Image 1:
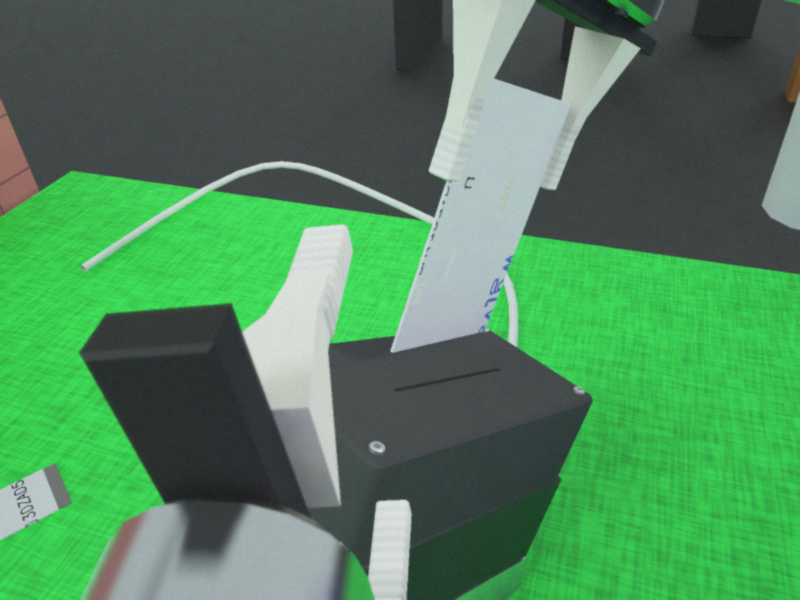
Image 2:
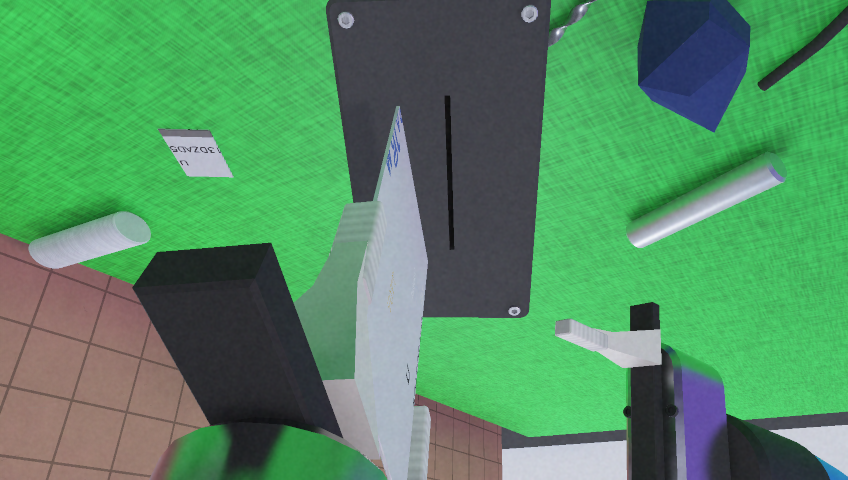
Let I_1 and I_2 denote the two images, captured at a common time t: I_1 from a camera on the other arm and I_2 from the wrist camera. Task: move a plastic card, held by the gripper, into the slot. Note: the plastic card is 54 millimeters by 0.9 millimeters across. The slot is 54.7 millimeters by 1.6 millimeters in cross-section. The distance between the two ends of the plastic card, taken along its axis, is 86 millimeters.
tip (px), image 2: [413, 190]
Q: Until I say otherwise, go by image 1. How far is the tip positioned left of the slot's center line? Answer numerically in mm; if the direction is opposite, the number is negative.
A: 8
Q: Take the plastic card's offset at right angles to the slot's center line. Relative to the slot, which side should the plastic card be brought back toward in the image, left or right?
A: Right
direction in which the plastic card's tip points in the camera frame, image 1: [-0.29, 0.89, 0.34]
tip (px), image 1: [441, 340]
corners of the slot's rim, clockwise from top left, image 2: [444, 98], [450, 98], [454, 248], [449, 248]
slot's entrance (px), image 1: [451, 378]
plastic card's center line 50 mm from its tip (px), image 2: [396, 304]
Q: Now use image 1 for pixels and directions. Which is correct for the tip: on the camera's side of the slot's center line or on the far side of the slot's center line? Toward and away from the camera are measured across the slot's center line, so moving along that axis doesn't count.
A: far side
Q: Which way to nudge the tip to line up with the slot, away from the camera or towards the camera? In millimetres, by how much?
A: towards, 7 mm
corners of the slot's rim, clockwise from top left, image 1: [394, 388], [496, 368], [500, 370], [398, 391]
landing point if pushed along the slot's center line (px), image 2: [415, 175]
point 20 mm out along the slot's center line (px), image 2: [447, 215]
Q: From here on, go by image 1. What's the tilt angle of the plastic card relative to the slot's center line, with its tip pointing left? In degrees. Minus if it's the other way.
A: 0
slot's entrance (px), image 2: [449, 179]
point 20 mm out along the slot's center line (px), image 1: [471, 326]
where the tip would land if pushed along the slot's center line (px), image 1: [433, 362]
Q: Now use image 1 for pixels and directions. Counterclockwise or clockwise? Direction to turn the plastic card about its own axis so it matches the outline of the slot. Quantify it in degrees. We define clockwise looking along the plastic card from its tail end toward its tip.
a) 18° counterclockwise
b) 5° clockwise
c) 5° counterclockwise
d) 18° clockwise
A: b
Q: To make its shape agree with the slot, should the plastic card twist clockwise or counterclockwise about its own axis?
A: clockwise
